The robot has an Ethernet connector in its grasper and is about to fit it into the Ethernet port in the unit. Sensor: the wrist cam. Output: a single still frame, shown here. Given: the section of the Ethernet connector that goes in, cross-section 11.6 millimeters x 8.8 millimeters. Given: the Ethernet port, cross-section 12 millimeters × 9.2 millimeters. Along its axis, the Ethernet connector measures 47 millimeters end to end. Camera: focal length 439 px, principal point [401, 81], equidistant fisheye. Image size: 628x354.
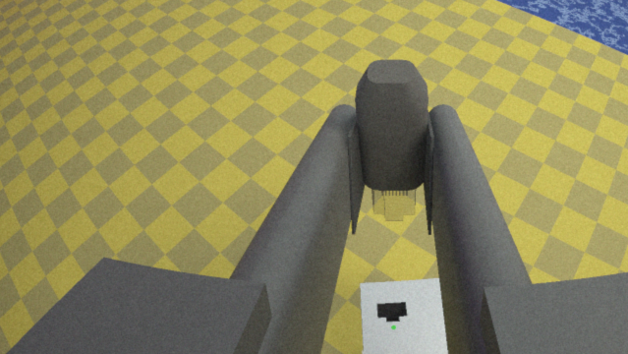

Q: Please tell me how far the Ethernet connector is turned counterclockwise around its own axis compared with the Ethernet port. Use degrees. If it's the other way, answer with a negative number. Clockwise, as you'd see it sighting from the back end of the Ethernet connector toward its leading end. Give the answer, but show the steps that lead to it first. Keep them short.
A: Across its leading end, its midline runs from [374, 205] to [414, 205]
Matched to the Ethernet port, that would run from [374, 207] to [414, 204]
So it's rolled about 6° clockwise
=> -6

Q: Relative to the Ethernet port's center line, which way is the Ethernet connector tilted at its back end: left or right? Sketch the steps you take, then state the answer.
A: Leading end at [394, 205]
30 mm back along its center line: [392, 130]
If it were straight, that would be at [396, 121]
The difference has a component of 3.6 px left
At about 4.19 px/mm, that's 3.6 / 4.19 = 0.9 mm
Its back end leans asin(0.9 / 30) = 2° that way, so its leading end points right
=> left

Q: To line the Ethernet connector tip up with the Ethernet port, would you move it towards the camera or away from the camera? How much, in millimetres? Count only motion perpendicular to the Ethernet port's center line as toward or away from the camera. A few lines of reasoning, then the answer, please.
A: Leading end at [394, 205], Ethernet port at [391, 309]
Gap along the axis ≈ 70.8 mm
Pushed straight in, it lands at [392, 320]
Its miss has a component of 10.5 px towards the camera
Scale that way ≈ 2.08 px/mm
Offset = 10.5 / 2.08 = 5.0 mm
=> 5.0 mm away

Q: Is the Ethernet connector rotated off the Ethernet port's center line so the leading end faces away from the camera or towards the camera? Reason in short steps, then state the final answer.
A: Leading end at [394, 205]
30 mm back along its center line: [392, 130]
If it were straight, that would be at [396, 121]
The difference has a component of 8.5 px towards the camera
At about 2.53 px/mm, that's 8.5 / 2.53 = 3.4 mm
Its back end leans asin(3.4 / 30) = 7° that way, so its leading end points away from the camera
=> away
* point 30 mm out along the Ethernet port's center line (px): [392, 270]
